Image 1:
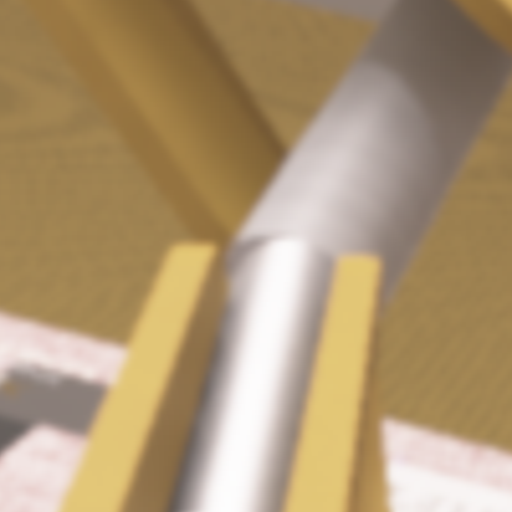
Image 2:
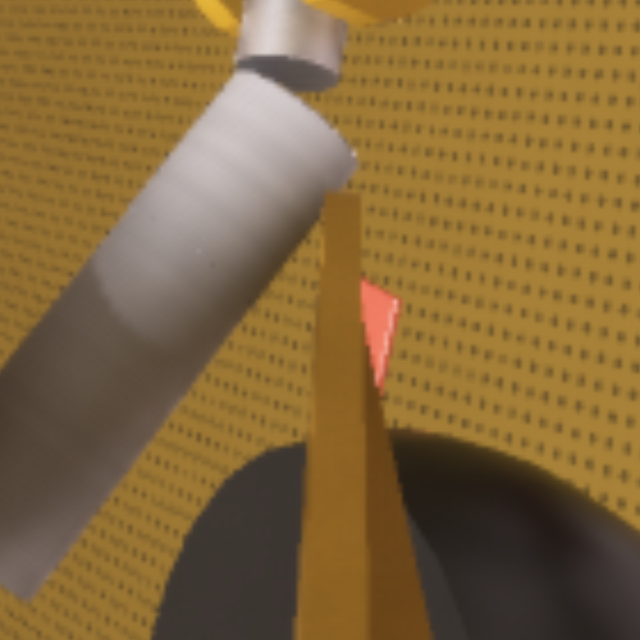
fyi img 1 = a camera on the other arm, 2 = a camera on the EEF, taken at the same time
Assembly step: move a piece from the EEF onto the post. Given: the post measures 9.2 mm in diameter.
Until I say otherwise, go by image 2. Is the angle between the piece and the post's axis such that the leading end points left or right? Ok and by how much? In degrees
Right, 29 degrees

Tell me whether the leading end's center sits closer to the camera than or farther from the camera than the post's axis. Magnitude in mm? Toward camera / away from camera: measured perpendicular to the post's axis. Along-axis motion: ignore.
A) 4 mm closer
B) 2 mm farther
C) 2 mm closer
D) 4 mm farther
B

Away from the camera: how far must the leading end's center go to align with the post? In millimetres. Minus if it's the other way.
-2

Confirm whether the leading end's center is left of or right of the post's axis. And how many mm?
Right, 2 mm
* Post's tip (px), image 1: (290, 291)
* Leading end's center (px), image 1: (297, 296)
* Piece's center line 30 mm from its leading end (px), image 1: (439, 60)
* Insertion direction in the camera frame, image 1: [0.02, 0.34, -0.94]
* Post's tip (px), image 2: (286, 74)
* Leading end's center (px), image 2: (298, 118)
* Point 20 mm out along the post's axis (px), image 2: (250, 305)
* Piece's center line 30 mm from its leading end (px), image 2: (73, 408)
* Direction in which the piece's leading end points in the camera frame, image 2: [0.58, -0.73, 0.36]
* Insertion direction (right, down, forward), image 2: [0.12, -0.90, 0.43]
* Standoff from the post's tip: 3 mm
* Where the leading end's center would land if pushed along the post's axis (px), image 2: (303, 83)
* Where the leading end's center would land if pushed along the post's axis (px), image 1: (293, 316)
